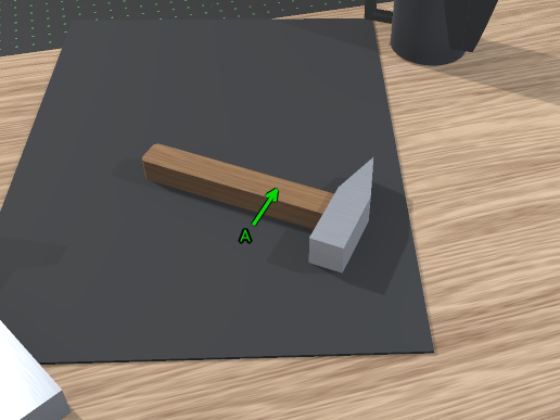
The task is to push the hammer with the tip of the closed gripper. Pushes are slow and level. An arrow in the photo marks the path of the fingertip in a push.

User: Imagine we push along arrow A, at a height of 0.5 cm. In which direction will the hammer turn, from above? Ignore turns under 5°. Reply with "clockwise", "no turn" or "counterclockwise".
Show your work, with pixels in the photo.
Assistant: The push goes from (253, 223) to (275, 190).
In the photo, it goes mostly up.
The center of mass is at (335, 215). Projected to the push's height, it's at (335, 222).
The push's line passes left of the center of mass.
Pushing up, left of the center of mass, turns it clockwise.
Answer: clockwise
